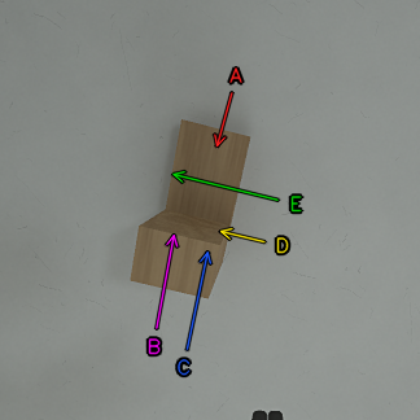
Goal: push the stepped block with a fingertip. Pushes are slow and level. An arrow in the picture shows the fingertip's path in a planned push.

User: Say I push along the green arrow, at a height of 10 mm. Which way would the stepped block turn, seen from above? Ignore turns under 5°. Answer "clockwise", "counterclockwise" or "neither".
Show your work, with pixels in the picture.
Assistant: The push goes from (277, 200) to (173, 174).
In the picture, it goes mostly left.
The center of mass is at (194, 223). Projected to the push's height, it's at (198, 218).
The push's line passes above the center of mass.
Pushing left, above the center of mass, turns it counterclockwise.
Answer: counterclockwise
